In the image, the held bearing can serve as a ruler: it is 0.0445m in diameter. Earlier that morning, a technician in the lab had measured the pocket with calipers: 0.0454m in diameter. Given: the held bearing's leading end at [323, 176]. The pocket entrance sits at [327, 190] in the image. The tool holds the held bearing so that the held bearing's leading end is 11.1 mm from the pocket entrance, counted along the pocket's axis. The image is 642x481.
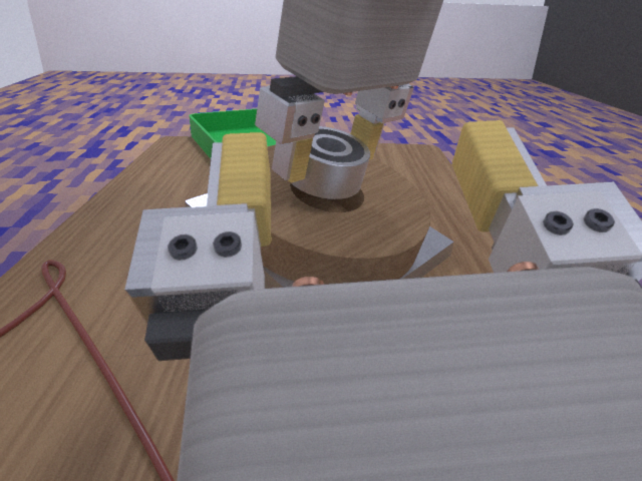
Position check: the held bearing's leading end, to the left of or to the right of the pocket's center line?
Left
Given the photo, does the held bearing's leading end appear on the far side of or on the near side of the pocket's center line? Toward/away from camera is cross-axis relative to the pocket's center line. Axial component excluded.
Near side
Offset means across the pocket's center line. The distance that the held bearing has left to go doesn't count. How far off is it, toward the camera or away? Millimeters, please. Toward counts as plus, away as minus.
+5.3 mm
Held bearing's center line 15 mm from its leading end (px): [328, 153]
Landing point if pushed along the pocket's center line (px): [319, 192]
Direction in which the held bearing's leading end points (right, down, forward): [-0.21, 0.79, 0.58]
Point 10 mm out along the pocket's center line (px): [331, 175]
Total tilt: 0°
